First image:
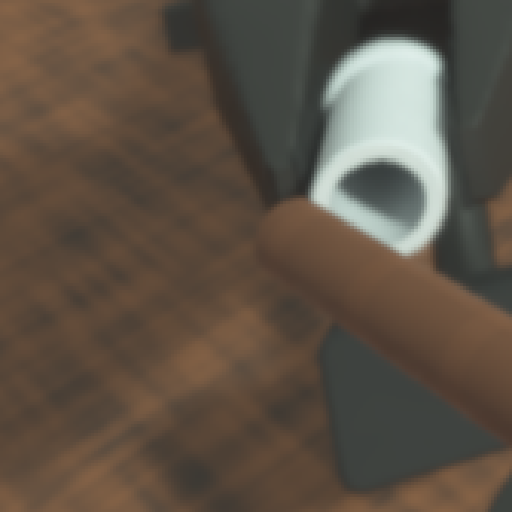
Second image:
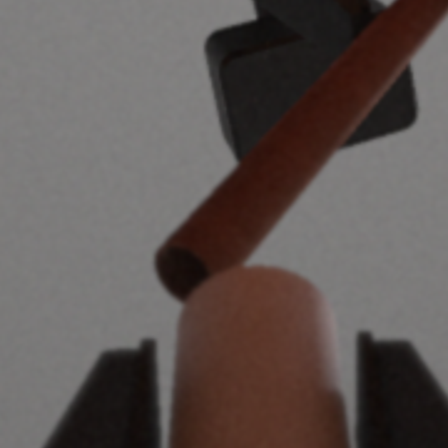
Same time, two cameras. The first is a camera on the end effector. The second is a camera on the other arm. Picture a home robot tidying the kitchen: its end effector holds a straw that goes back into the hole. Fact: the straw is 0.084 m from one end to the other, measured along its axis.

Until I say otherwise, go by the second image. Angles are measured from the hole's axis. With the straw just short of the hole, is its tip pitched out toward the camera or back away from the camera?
Back away from the camera

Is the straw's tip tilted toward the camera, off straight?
No.

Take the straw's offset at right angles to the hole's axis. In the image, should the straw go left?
No

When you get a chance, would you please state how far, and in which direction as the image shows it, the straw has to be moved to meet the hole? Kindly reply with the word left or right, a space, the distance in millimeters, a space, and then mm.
right 7.5 mm

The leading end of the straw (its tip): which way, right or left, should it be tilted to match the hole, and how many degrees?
Right, 30.5°

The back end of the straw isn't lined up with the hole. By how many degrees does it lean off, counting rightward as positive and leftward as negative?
+30.5°

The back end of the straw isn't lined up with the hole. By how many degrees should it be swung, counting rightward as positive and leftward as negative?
-30.5°

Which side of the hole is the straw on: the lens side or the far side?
the far side

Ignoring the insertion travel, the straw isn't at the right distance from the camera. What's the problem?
It's too far from the camera.

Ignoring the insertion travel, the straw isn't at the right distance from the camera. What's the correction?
Bring it closer to the camera.
